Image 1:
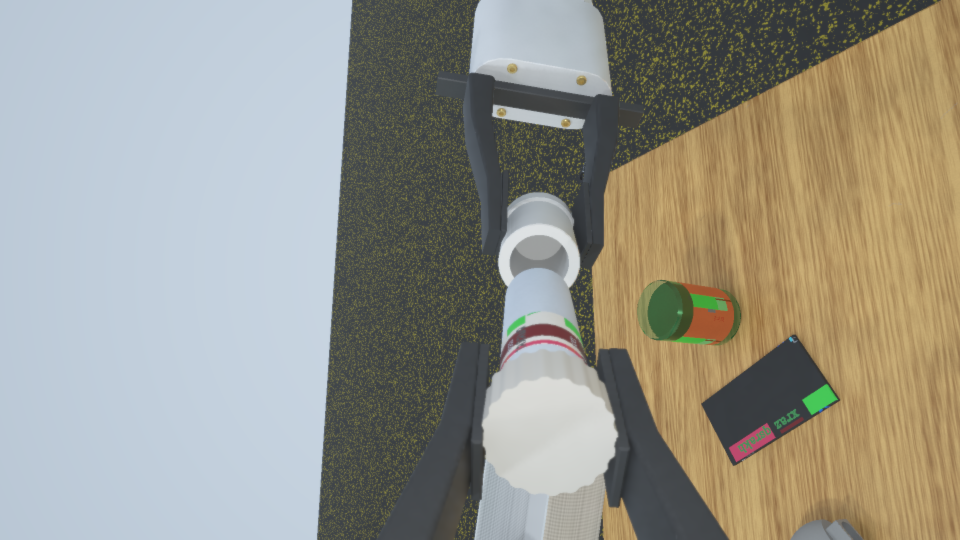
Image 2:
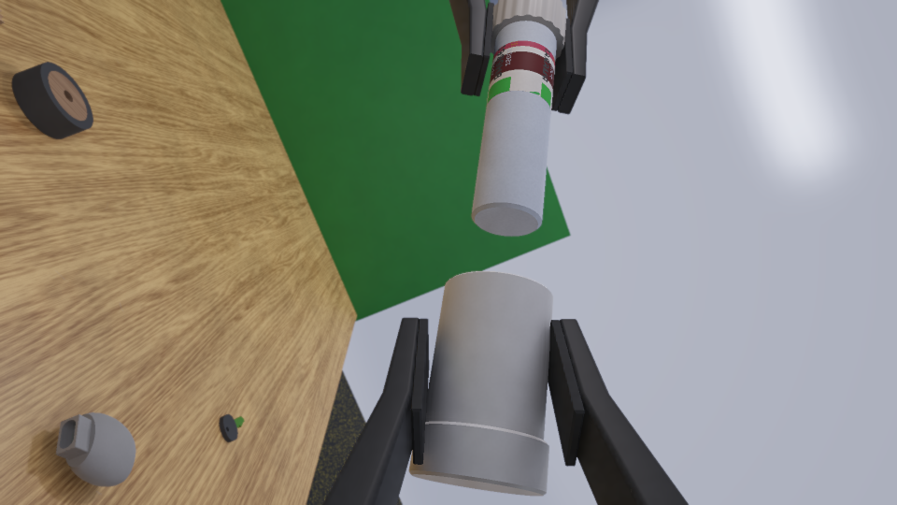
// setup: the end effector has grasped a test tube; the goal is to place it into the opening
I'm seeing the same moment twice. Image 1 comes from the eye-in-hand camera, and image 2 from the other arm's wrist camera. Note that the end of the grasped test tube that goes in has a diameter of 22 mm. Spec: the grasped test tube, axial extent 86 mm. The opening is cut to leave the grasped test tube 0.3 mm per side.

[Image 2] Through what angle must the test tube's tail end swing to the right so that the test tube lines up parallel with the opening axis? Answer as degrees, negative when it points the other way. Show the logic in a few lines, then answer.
Tip at (506, 222)
50 mm back along its center line: (520, 94)
If it were straight, that would be at (520, 98)
The difference has a component of 0.5 px to the left
At about 2.88 px/mm, that's 0.5 / 2.88 = 0.2 mm
Its tail end leans asin(0.2 / 50) = 0° that way
Final answer: 0
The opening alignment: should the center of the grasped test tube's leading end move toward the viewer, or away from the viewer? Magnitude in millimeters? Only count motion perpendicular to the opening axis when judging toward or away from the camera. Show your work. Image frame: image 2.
Image 2: tip at (506, 222), opening at (498, 293)
Image 1: tip at (537, 298), opening at (539, 263)
Let g be the gap along the axis, d the offset away from image 2's camera, and s the offset to the right in image 2
s ≈ -0.2 mm
In image 2 it looks 22.2 mm out along the axis: 0.93 g - 0.37 d = 22.2
In image 1 it looks 11.8 mm out along the axis: 0.32 g + 0.91 d - 0.25 s = 11.8
Solving: g = 25.4 mm, d = 4.0 mm
Final answer: toward, 4.0 mm
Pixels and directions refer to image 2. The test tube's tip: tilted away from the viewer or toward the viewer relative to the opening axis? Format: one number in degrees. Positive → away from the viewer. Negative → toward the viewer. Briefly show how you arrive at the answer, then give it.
Tip at (506, 222)
50 mm back along its center line: (520, 94)
If it were straight, that would be at (520, 98)
The difference has a component of 4.6 px toward the viewer
At about 2.0 px/mm, that's 4.6 / 2.0 = 2.3 mm
Its tail end leans asin(2.3 / 50) = 3° that way, so its tip points away from the viewer
Final answer: 3
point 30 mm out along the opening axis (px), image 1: (540, 292)
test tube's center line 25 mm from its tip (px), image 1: (540, 325)
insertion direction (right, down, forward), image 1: [0.08, -0.33, 0.94]
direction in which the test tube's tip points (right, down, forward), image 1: [0.07, -0.29, 0.96]
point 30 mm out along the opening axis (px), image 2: (508, 203)
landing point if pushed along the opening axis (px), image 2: (497, 298)
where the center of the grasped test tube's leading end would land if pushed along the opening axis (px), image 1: (537, 273)
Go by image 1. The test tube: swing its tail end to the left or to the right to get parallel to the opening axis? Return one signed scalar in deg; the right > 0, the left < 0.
-1
